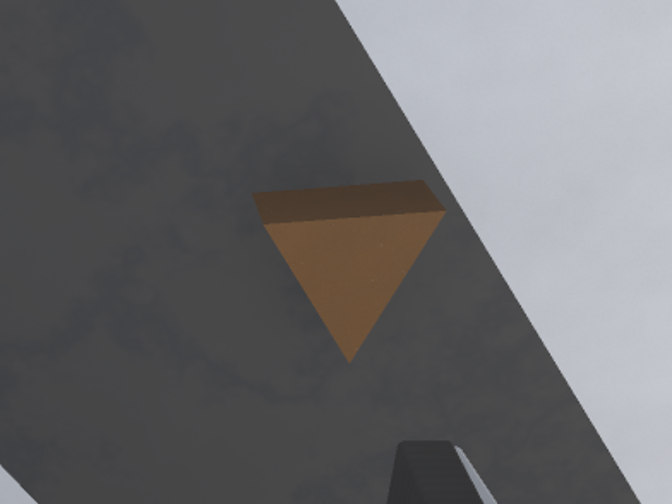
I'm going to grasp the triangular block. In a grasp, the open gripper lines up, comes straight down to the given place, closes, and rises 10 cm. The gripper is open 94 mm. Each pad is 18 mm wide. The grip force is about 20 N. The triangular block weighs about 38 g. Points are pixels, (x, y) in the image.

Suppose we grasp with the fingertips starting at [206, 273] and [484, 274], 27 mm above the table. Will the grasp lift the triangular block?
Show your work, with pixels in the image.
Way in: clear.
Between the pads: nothing. They close 4 mm short of it.
Answer: No.
